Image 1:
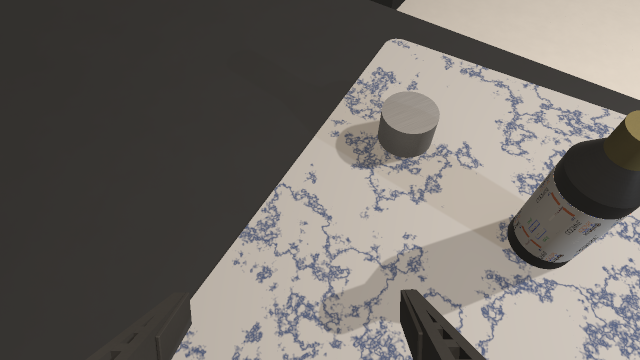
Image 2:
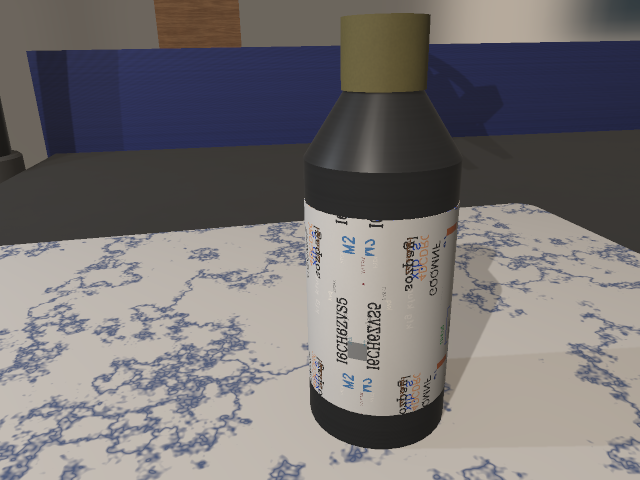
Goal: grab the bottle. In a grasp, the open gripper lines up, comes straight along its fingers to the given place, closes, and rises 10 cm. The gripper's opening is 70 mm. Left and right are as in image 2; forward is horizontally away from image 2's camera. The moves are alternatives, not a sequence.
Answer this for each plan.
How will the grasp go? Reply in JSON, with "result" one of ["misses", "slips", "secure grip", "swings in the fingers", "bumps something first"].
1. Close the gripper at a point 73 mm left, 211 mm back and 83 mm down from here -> {"result": "secure grip"}
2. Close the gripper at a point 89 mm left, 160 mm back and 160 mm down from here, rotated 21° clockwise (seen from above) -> {"result": "misses"}
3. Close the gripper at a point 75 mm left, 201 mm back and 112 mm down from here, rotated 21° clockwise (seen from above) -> {"result": "secure grip"}
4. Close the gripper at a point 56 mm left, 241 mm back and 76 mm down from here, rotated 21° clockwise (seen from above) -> {"result": "secure grip"}
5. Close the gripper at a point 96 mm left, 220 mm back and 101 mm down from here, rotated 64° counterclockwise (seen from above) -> {"result": "slips"}
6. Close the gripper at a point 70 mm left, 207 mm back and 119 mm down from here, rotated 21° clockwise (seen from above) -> {"result": "secure grip"}
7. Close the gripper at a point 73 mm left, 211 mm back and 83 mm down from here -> {"result": "secure grip"}
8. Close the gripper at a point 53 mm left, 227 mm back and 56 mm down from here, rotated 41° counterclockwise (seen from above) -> {"result": "secure grip"}
